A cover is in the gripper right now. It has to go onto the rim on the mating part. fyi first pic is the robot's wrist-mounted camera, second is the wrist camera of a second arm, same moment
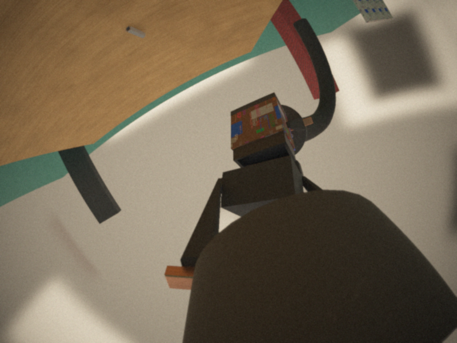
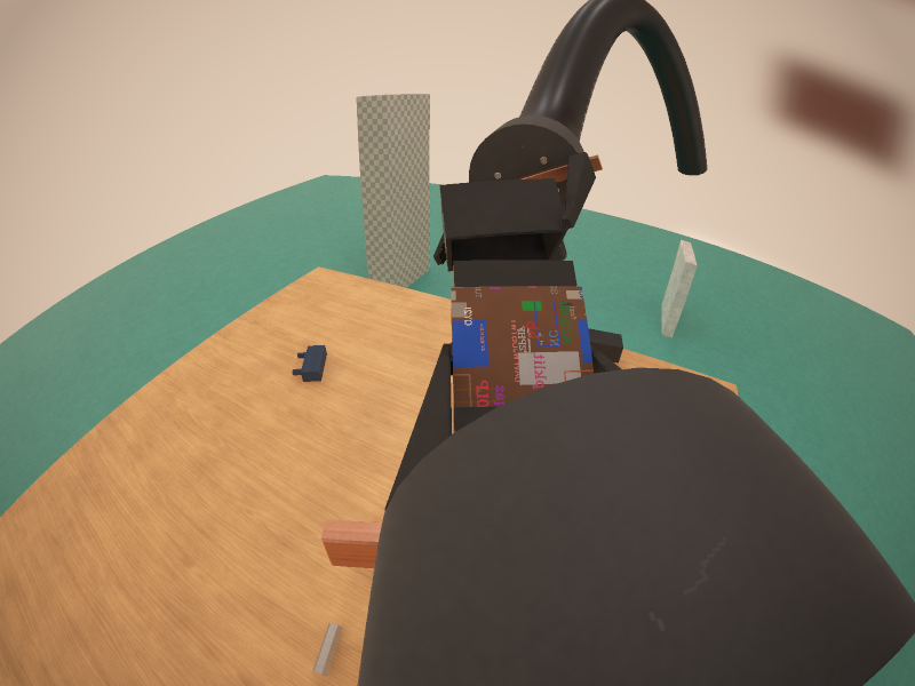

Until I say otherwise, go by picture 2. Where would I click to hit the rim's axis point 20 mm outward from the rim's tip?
(506, 239)
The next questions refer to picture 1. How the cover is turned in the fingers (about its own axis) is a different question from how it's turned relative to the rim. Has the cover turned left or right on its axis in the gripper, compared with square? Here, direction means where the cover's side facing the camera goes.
left
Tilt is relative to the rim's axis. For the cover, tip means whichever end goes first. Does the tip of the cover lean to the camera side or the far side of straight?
It leans to the camera side, by 6°.
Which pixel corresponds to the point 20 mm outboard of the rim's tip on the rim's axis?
(267, 179)
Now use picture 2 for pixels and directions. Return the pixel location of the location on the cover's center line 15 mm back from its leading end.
(499, 224)
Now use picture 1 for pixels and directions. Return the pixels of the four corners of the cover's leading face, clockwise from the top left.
(222, 172), (290, 155), (301, 175), (243, 187)
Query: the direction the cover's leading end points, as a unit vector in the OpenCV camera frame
[0.05, -0.90, 0.43]
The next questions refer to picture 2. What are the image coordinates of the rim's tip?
(509, 277)
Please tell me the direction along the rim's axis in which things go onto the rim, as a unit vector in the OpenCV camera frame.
[0.02, 0.96, -0.29]
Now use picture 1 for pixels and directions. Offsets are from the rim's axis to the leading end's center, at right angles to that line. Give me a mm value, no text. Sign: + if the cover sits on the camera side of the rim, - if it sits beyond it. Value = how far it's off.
8
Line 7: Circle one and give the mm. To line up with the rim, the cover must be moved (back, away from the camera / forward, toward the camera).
Back, away from the camera, 8 mm
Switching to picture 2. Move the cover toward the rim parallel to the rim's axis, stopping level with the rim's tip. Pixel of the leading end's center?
(507, 286)
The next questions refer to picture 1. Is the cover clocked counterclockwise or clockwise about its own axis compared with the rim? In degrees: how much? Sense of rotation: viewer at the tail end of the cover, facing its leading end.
clockwise, 1 degree
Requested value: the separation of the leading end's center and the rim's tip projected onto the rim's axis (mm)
19 mm
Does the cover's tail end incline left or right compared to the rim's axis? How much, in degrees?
left, 3 degrees
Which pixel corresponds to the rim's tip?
(265, 160)
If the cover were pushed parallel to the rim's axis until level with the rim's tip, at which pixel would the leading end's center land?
(261, 155)
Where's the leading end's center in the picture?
(263, 173)
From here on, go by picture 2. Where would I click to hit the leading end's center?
(504, 251)
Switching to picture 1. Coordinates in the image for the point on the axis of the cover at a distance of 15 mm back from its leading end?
(264, 191)
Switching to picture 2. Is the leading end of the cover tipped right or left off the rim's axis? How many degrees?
right, 4 degrees
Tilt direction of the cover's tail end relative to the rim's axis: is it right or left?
left
